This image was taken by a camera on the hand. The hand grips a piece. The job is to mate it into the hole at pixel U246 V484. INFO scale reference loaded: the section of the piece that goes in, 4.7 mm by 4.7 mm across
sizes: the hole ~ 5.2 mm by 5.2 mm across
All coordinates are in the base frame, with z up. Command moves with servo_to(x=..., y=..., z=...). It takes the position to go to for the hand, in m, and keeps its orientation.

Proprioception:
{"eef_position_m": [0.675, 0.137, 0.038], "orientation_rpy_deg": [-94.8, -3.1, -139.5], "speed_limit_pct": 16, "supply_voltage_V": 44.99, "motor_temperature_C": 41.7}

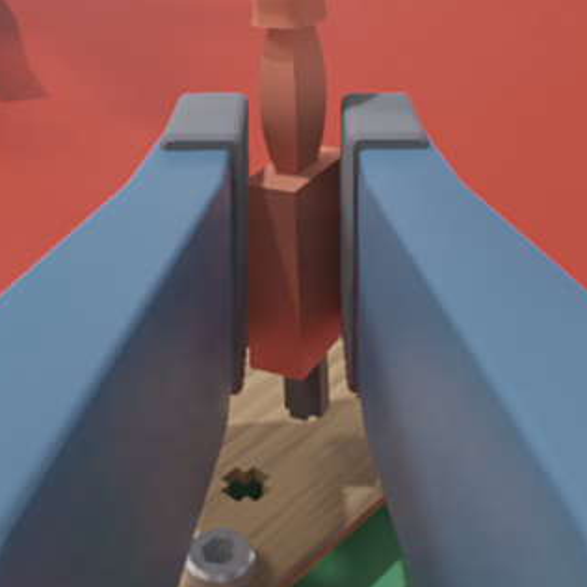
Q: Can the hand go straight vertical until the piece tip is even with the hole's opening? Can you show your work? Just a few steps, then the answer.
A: Now at [0.675, 0.137, 0.038]
Move by [0.000, 0.000, -0.004]
x: 0.675 + 0.000 = 0.675
y: 0.137 + 0.000 = 0.137
z: 0.038 - 0.004 = 0.034
=> servo_to(x=0.675, y=0.137, z=0.034)
